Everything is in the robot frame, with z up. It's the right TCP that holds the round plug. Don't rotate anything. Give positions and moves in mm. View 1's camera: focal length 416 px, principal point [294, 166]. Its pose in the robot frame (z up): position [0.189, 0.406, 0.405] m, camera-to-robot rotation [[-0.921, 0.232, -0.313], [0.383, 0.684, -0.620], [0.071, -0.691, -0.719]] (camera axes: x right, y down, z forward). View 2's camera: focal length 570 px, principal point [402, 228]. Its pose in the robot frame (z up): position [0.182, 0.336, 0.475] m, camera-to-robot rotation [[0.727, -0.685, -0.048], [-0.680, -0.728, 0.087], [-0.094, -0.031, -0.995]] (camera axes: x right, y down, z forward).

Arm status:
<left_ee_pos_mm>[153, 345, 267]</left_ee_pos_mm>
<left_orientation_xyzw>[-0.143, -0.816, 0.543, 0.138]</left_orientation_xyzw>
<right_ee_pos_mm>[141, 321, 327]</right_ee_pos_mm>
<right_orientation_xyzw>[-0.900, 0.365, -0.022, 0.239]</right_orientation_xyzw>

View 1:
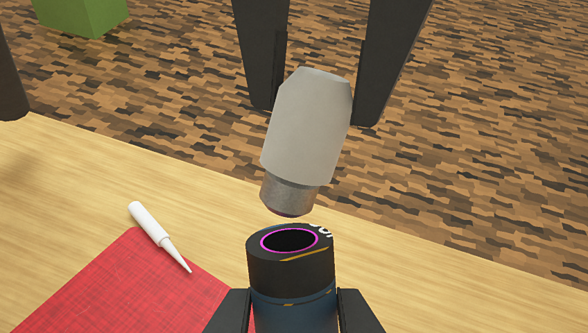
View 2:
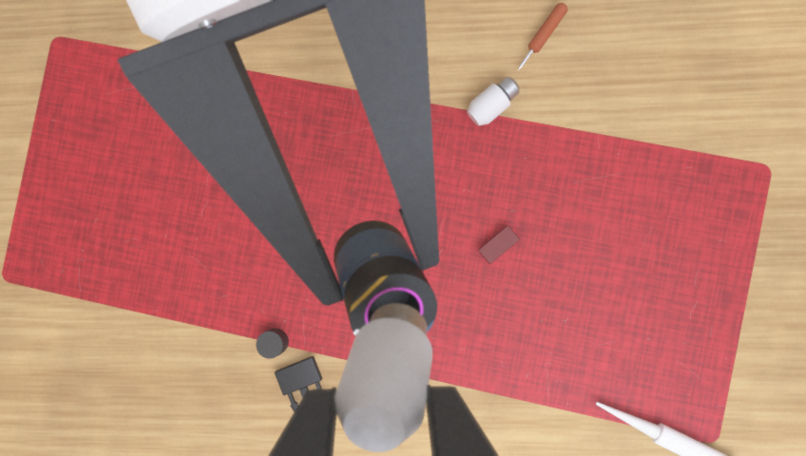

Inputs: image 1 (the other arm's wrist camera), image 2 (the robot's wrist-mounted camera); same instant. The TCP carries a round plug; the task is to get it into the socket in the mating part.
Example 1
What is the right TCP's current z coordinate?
327 mm
